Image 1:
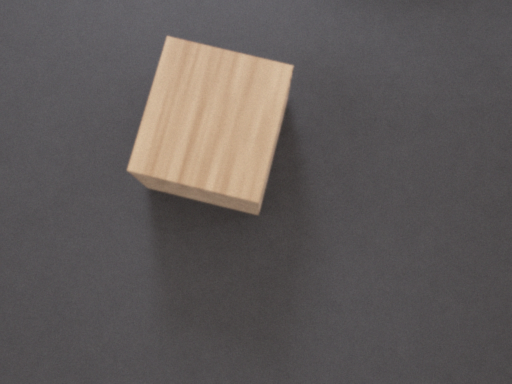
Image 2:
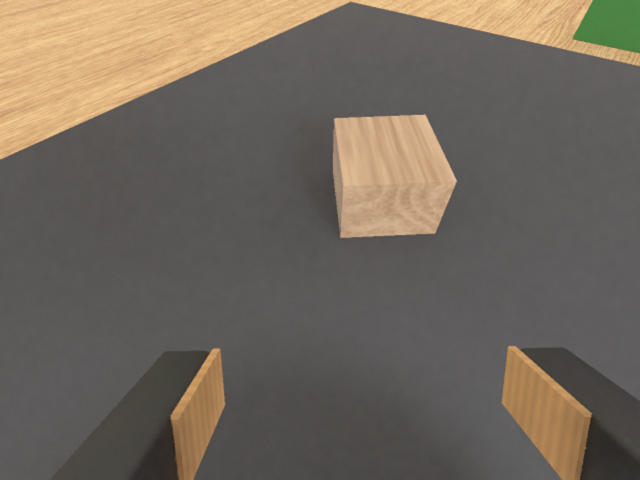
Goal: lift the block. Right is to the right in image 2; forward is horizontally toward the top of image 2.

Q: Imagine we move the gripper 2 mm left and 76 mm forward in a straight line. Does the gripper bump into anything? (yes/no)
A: no
